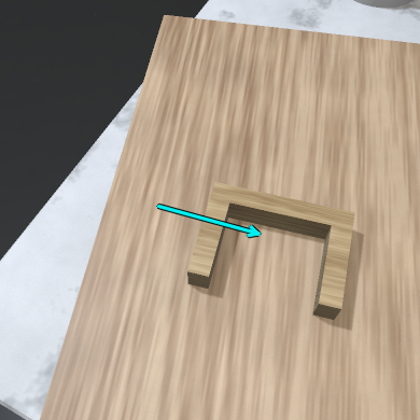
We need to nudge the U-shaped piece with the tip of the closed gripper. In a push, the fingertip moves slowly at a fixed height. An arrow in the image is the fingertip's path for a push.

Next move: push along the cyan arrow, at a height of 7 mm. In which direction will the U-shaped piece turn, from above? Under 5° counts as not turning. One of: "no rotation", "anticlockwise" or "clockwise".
no rotation
